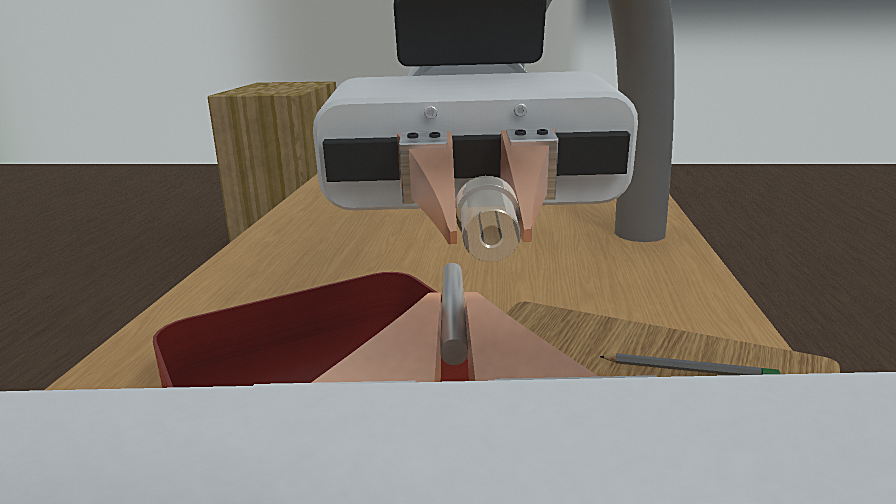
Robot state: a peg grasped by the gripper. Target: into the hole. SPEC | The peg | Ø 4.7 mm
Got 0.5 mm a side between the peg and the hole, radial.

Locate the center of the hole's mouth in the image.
(491, 236)

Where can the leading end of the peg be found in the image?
(452, 272)

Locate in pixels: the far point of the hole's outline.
(492, 246)

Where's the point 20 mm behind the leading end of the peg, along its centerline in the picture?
(452, 298)

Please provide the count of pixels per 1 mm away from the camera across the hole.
3.4

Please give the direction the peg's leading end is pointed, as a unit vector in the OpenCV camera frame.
[0.00, -0.24, 0.97]

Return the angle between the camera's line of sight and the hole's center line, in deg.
23.7

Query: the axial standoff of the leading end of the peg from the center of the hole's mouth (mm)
18.7

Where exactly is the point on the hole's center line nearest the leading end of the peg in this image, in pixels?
(497, 267)

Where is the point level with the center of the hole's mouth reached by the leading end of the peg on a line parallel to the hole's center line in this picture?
(451, 240)

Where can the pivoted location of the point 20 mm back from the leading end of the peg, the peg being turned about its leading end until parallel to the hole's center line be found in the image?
(453, 313)

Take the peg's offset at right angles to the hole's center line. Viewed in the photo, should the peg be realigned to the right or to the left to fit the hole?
Right

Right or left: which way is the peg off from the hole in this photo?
It's off to the left.

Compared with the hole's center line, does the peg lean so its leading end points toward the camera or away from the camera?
away

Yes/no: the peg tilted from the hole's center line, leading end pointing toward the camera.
no

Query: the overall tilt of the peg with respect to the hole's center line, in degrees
10.6
